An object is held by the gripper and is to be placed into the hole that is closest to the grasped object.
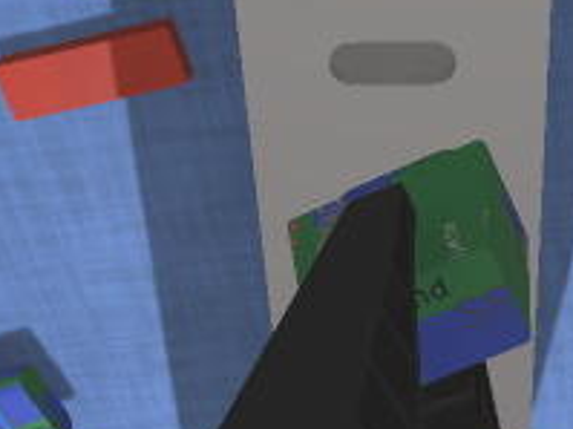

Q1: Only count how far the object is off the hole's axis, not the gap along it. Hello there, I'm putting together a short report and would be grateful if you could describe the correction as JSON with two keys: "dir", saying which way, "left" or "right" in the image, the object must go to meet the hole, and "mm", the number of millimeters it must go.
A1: {"dir": "left", "mm": 3.7}
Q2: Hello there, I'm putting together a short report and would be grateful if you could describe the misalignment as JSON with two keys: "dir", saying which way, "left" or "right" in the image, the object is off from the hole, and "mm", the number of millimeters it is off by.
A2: {"dir": "right", "mm": 3.7}
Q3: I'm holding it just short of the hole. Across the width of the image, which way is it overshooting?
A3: To the right.
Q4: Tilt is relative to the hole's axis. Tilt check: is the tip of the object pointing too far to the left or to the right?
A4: left
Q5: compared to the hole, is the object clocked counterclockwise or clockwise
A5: counterclockwise
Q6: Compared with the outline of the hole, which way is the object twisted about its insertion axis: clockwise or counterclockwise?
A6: It's twisted counterclockwise.
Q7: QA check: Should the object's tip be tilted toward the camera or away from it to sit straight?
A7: The tip should be tilted 7° toward the camera.
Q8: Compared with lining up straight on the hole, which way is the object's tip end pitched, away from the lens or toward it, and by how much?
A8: Away from the lens, 7°
